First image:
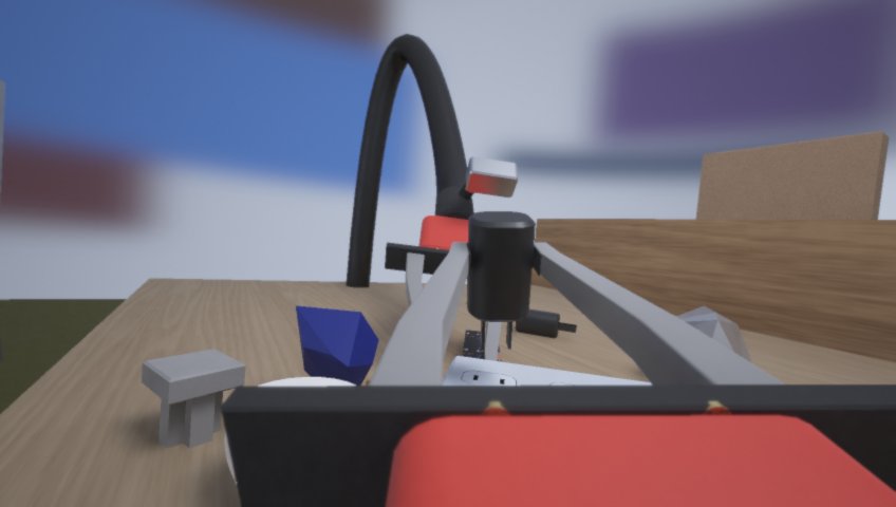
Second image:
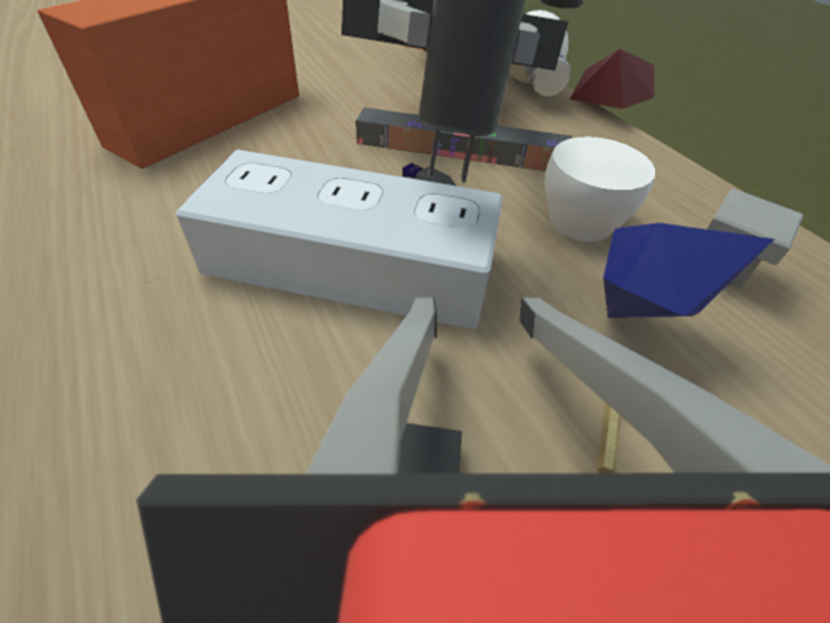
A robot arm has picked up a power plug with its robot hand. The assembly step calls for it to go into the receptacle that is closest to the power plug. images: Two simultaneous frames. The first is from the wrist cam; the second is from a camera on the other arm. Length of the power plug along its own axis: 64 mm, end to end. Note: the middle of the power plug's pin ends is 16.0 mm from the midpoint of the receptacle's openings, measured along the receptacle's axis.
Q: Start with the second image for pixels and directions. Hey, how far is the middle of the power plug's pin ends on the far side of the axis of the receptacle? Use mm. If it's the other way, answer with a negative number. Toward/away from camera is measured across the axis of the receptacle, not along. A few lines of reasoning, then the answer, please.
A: The second image: tip at [446, 178], receptacle at [447, 210]
The first image: tip at [495, 346], receptacle at [489, 379]
Let g be the gap along the axis, d the offset away from the second image's camera, and s the offset to the right in the second image
s ≈ -1.7 mm
In the second image it looks 11.9 mm out along the axis: 0.82 g + 0.57 d = 11.9
In the first image it looks 15.8 mm out along the axis: 0.94 g - 0.34 d - 0.03 s = 15.8
Solving: g = 16.0 mm, d = -2.1 mm
=> -2.1
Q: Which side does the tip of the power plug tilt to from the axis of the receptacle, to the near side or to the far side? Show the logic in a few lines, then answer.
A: If it were straight, the power plug would be seen about 59° from end-on
It's seen about 74° from end-on
Its tail end leans 74 - 59 = 15° to the far side, so its tip points to the near side
=> near side
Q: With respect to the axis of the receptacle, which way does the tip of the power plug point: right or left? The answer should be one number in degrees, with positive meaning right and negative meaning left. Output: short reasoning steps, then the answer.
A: Tip at [446, 178]
50 mm back along its center line: [474, 26]
If it were straight, that would be at [462, 32]
The difference has a component of 11.2 px right
At about 3.18 px/mm, that's 11.2 / 3.18 = 3.5 mm
Its tail end leans asin(3.5 / 50) = 4° that way, so its tip points left
=> -4
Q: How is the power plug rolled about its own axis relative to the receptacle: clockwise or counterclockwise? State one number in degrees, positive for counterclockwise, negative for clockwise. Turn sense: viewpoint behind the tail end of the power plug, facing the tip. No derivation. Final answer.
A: 11
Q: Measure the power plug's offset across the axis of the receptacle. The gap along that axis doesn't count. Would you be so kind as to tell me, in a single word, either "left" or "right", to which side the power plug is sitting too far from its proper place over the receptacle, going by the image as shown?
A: left
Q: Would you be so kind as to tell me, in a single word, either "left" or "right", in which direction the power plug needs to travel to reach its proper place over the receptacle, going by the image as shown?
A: right
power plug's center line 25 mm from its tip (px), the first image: [497, 298]
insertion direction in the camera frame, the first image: [-0.09, 1.00, 0.04]
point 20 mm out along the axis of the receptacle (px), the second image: [452, 166]
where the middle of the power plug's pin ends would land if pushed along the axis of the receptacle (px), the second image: [443, 212]
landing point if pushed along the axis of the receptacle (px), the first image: [492, 378]
